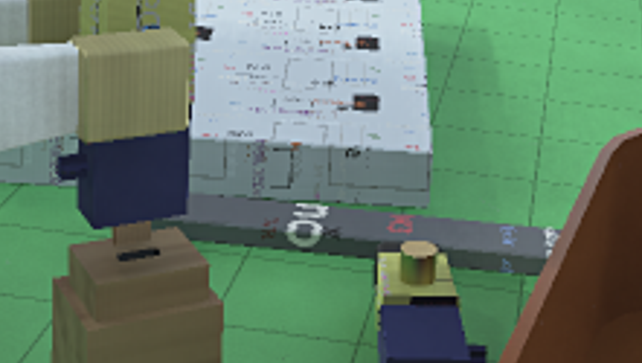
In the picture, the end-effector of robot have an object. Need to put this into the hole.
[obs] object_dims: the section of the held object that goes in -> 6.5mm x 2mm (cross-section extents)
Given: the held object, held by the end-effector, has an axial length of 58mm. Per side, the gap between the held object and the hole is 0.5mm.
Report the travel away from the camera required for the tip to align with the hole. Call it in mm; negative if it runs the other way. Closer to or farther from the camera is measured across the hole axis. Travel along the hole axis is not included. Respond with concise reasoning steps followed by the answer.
Tip at (131, 241), hole at (138, 254)
Gap along the axis ≈ 0.7 mm
Pushed straight in, it lands at (131, 245)
Its miss has a component of 9.5 px away from the camera
Scale that way ≈ 2.7 px/mm
Offset = 9.5 / 2.7 = 3.5 mm
Answer: -3.5
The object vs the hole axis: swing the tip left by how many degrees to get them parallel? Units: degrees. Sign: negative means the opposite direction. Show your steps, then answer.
Tip at (131, 241)
30 mm back along its center line: (135, 74)
If it were straight, that would be at (135, 74)
The difference has a component of 0.0 px left
At about 6.11 px/mm, that's 0.0 / 6.11 = 0.0 mm
Its back end leans asin(0.0 / 30) = 0° that way
Answer: 0
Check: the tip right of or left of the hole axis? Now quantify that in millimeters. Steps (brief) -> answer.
Tip at (131, 241), hole at (138, 254)
Gap along the axis ≈ 0.7 mm
Pushed straight in, it lands at (131, 245)
Its miss has a component of 7.9 px left
Scale that way ≈ 5.99 px/mm
Offset = 7.9 / 5.99 = 1.3 mm
Answer: 1.3 mm left
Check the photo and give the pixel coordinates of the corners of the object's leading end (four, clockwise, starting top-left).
(110, 241), (147, 235), (151, 240), (114, 246)
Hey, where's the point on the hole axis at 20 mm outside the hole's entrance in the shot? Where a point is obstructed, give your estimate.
(141, 142)
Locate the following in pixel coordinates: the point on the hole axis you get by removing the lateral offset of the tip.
(138, 250)
